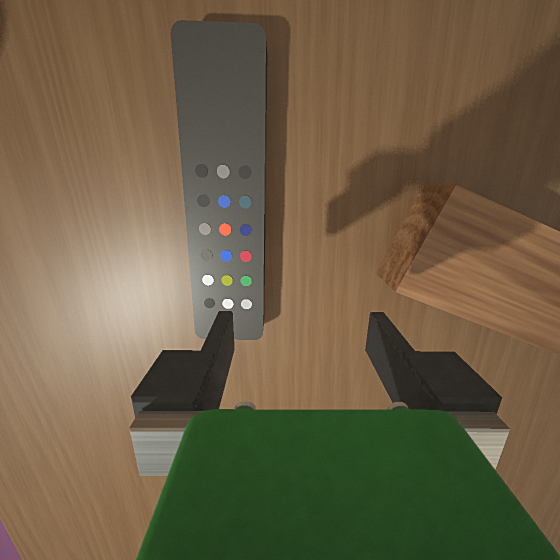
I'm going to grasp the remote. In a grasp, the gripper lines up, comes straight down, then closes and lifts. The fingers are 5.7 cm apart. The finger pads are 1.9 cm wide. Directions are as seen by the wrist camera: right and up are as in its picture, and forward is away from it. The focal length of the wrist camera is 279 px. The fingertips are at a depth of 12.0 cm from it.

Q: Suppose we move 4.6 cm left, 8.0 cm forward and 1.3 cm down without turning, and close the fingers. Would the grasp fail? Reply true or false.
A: false

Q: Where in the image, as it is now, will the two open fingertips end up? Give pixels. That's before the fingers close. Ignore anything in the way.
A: (189, 327) and (268, 328)
